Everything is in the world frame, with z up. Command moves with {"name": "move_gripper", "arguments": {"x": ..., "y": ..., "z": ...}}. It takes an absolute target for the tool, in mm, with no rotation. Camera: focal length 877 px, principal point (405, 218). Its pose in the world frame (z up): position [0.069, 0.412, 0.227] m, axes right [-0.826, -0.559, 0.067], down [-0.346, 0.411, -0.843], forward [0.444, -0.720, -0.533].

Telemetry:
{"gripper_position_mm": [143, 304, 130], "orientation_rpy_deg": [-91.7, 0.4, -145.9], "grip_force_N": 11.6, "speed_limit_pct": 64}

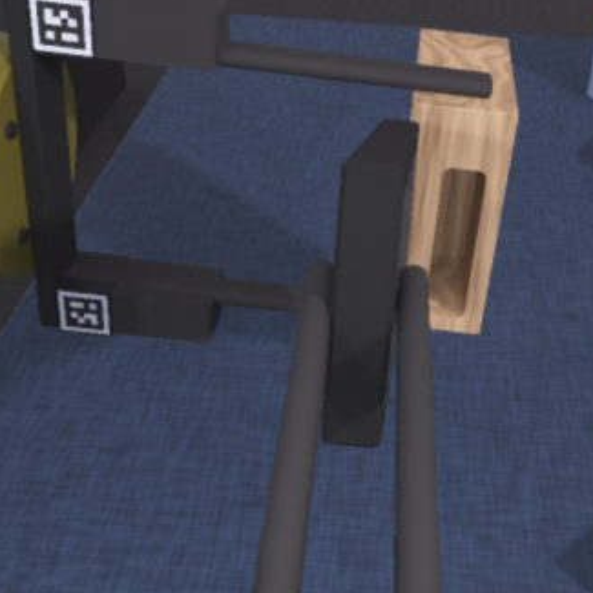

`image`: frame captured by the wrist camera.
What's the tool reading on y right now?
304 mm
